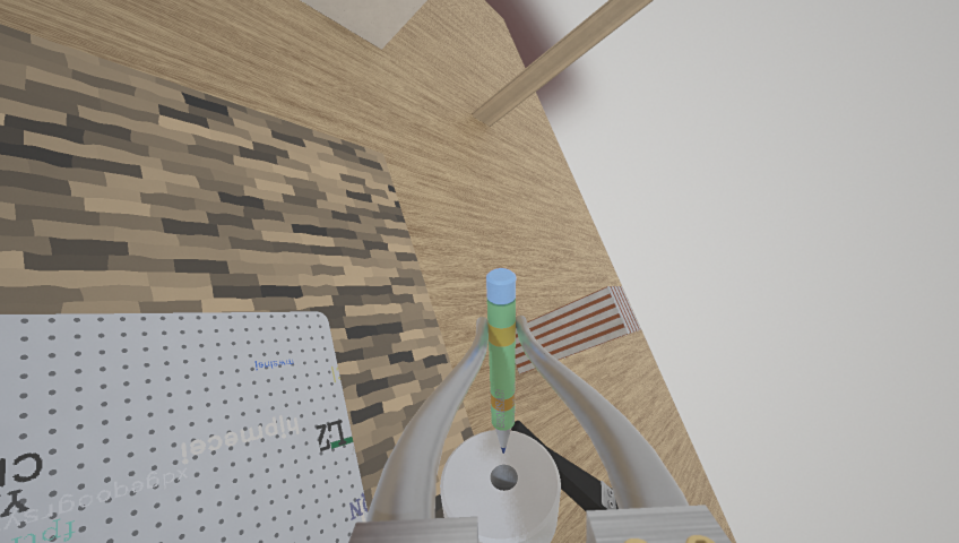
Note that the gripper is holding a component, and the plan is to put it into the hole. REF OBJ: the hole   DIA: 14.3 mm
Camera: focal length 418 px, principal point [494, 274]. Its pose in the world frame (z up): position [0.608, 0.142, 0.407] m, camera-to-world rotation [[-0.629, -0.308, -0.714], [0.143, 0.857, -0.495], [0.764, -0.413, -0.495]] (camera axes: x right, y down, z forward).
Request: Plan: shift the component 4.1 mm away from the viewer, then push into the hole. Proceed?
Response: Yes. It's already straight, so go ahead.

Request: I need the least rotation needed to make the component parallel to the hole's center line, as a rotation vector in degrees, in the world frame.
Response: [0, 0, 0]

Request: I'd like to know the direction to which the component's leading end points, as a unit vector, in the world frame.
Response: [-0.65, 0.46, -0.60]

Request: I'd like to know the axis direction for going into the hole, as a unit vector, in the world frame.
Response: [-0.65, 0.46, -0.60]
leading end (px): [503, 452]
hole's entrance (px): [504, 477]
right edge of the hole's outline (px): [517, 477]
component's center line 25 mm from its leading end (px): [503, 417]
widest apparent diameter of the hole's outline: 28 px
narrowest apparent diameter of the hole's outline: 26 px
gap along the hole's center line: 26.6 mm
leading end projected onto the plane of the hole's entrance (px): [503, 484]
